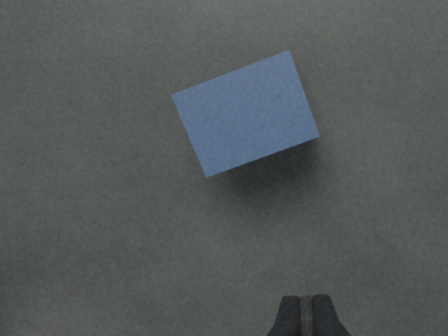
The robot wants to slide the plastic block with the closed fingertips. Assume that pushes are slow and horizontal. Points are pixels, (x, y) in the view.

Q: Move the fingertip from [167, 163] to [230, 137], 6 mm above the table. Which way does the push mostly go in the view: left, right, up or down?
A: right

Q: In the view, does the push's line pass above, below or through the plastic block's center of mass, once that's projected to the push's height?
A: Below it

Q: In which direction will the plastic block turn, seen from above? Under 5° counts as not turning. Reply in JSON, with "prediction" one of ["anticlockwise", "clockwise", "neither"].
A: {"prediction": "anticlockwise"}
